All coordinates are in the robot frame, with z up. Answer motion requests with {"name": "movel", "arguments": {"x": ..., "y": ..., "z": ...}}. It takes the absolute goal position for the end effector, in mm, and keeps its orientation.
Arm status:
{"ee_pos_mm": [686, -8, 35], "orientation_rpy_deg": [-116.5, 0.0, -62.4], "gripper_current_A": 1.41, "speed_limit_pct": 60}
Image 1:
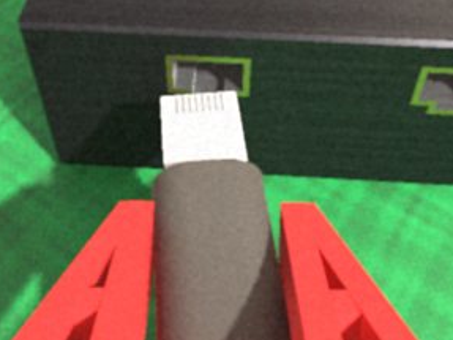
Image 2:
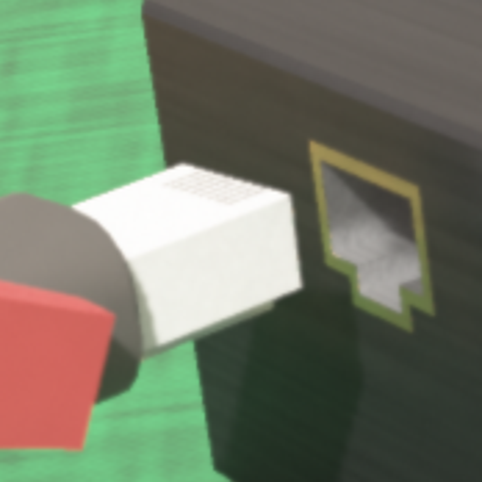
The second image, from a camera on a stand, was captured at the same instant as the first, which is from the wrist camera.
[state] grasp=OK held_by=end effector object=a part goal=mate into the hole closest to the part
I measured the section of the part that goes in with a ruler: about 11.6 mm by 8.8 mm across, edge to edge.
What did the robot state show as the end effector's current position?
[686, -8, 35]
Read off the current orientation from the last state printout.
[-116.5, 0.0, -62.4]
